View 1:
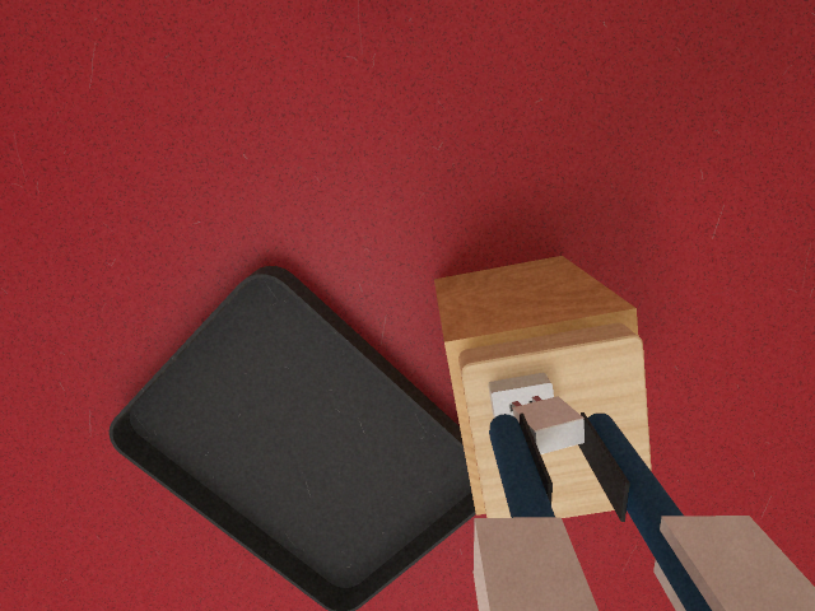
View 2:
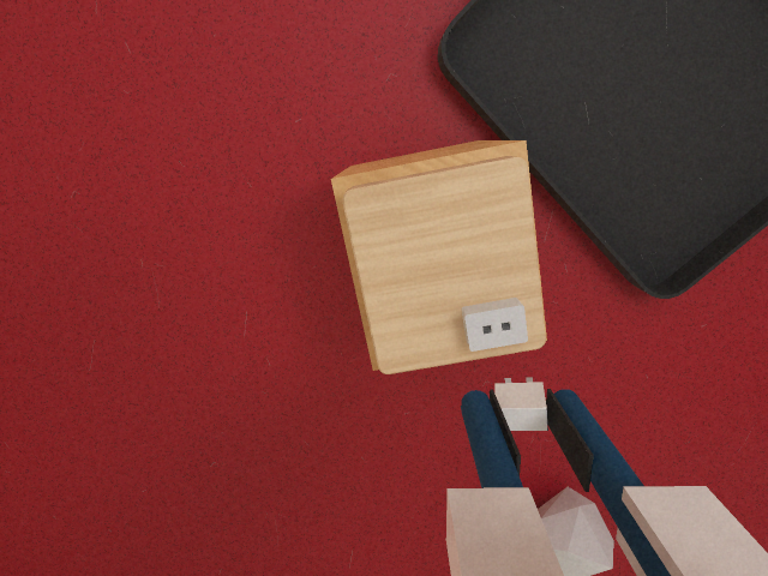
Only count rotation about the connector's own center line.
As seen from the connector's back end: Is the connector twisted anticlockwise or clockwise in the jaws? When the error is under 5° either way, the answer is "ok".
anticlockwise
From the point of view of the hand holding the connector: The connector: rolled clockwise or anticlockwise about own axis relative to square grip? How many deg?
8° anticlockwise
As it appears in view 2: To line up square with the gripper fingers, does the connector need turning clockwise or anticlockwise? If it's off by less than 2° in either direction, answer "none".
clockwise
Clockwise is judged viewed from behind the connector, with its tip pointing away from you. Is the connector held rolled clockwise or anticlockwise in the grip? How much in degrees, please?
8° anticlockwise
